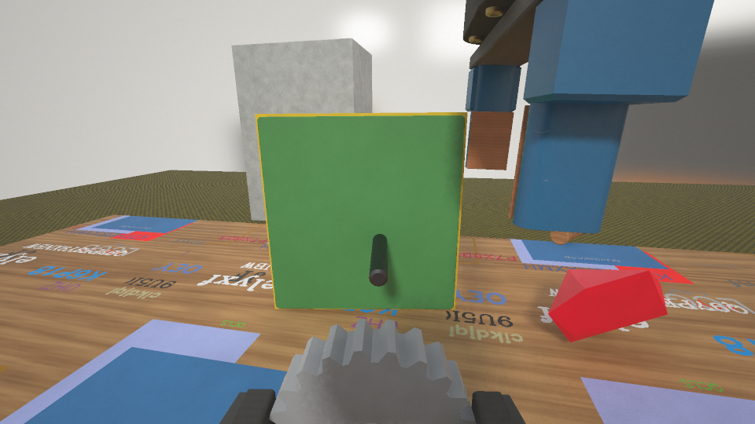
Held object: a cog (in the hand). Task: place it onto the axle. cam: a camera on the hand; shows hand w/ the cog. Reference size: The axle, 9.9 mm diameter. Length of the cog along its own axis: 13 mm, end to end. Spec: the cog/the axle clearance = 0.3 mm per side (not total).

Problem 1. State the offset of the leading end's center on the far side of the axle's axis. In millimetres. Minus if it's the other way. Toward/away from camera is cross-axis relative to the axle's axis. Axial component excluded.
0.1
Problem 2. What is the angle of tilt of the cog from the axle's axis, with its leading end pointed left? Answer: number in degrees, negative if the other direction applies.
0
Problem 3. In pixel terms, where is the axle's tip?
(378, 279)
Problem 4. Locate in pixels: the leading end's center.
(373, 397)
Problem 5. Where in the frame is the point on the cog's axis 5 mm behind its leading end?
(373, 412)
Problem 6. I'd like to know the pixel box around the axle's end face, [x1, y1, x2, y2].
[371, 272, 385, 285]
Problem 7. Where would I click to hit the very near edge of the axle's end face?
(378, 272)
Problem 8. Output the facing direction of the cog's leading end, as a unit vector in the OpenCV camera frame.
[0.02, -0.27, 0.96]
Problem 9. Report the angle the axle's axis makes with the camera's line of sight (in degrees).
27 degrees
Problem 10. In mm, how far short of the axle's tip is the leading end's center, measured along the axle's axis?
75.3 mm
